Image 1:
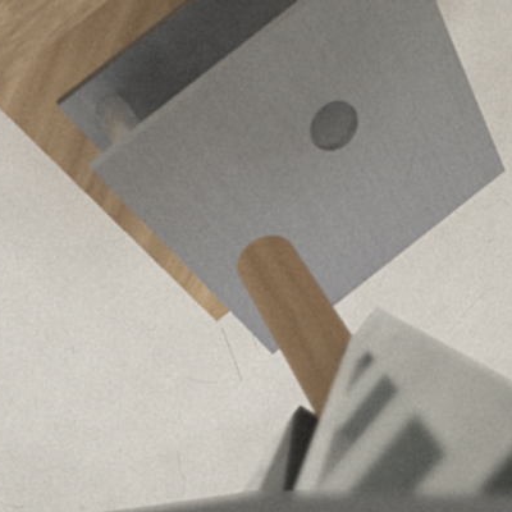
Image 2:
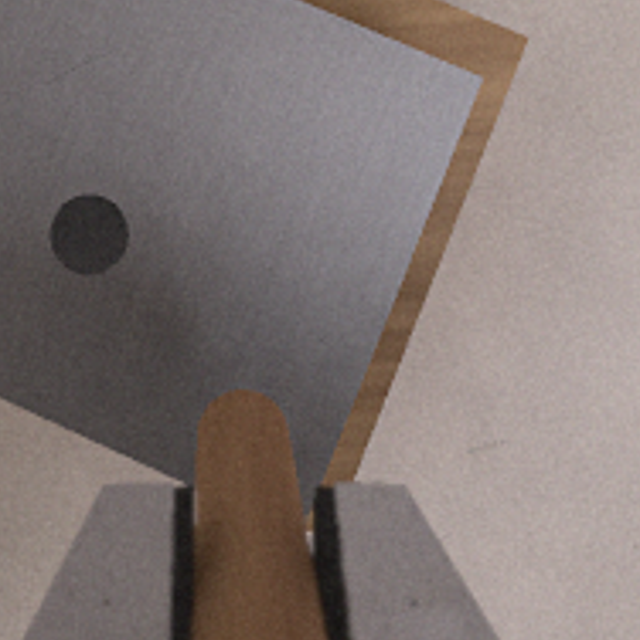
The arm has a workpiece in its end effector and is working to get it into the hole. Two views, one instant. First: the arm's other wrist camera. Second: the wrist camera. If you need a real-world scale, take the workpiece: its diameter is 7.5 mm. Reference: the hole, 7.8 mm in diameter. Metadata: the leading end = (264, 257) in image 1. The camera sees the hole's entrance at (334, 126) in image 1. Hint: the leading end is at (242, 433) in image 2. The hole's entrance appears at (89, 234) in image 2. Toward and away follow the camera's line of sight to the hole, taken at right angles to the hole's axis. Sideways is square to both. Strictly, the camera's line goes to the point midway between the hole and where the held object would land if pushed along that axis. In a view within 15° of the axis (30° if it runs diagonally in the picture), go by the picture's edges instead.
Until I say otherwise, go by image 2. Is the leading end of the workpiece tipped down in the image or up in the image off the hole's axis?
up

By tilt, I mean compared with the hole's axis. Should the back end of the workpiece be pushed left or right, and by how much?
Left, 3°

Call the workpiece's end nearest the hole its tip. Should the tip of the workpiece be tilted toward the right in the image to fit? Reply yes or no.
yes

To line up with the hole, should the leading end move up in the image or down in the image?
up

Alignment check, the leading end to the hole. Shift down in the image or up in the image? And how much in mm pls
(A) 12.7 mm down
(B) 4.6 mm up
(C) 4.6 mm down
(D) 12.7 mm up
D

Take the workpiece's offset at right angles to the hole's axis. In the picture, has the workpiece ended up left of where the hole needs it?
No

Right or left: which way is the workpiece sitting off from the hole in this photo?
right
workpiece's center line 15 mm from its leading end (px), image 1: (309, 332)
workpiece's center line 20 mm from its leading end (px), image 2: (250, 531)
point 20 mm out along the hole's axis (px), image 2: (56, 272)
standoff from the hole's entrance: 20.2 mm
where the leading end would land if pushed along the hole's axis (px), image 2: (248, 370)
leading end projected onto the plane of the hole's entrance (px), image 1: (208, 182)

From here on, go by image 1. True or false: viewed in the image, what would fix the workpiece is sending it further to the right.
True
